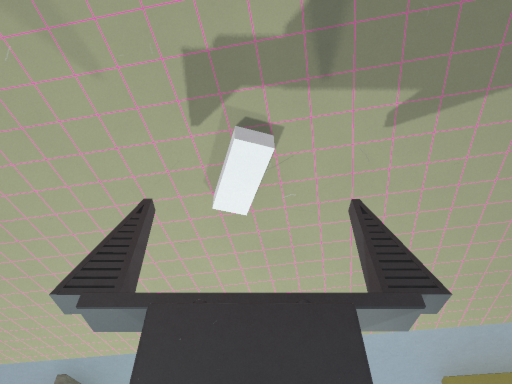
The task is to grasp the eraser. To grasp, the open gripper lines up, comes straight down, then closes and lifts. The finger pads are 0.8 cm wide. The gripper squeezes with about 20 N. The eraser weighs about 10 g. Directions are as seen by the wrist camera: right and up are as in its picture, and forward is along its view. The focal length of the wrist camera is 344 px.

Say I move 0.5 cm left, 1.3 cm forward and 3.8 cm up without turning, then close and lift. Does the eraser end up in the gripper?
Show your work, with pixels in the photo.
Open fingertips: (151, 126) and (333, 127)
Their height above the table: 0.5 cm
Way in: clear.
The fingers overlap it by 0.6 cm from their tips.
They only catch its edge, so the first finger pushes it aside.
Answer: No.

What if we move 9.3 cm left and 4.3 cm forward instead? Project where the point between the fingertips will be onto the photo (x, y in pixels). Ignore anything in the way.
(94, 202)

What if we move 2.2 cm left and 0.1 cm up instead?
(204, 203)

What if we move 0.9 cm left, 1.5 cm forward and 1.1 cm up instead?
(234, 182)

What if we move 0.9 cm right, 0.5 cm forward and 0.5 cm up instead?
(271, 194)

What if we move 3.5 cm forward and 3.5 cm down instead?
(252, 263)

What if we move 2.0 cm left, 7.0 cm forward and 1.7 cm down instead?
(223, 225)
